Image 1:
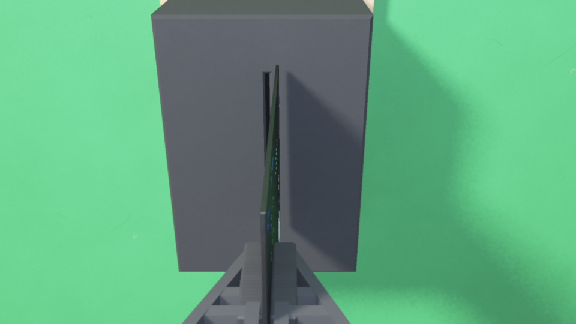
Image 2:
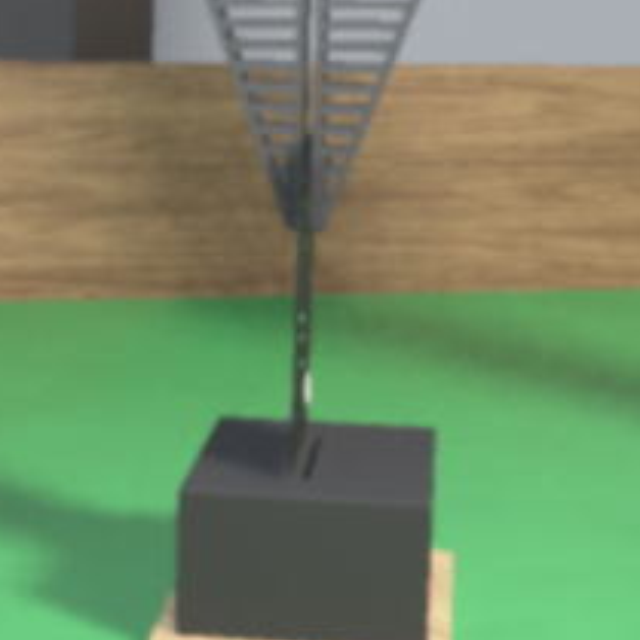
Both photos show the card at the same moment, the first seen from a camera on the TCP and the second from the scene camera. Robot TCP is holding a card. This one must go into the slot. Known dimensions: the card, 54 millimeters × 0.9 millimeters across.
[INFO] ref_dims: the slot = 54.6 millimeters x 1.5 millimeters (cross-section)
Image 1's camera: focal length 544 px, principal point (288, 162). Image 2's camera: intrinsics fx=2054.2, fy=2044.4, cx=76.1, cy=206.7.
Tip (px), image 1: (278, 148)
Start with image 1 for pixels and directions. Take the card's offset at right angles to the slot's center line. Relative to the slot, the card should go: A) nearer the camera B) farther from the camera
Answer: B
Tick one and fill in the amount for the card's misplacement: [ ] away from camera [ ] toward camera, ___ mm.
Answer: Toward camera, 4 mm
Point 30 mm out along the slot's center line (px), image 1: (265, 202)
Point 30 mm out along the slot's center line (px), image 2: (314, 348)
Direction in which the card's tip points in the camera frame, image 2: [-0.02, 0.99, 0.13]
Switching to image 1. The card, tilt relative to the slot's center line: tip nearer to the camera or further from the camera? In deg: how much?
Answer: 1 degree further
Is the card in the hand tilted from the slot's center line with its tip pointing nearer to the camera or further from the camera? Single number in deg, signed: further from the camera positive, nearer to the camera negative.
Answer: 1
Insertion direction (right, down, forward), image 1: [0.00, -0.44, 0.90]
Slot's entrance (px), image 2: (311, 455)
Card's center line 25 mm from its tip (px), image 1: (275, 185)
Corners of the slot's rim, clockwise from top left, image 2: (315, 435), (320, 435), (306, 478), (301, 478)
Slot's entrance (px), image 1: (268, 155)
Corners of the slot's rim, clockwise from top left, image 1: (264, 76), (269, 76), (271, 224), (267, 224)
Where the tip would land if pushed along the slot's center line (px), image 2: (298, 458)
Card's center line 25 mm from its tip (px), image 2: (301, 357)
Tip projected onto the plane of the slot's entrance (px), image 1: (278, 144)
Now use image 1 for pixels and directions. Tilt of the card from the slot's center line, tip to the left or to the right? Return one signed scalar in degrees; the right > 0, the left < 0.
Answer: 1
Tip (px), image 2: (298, 447)
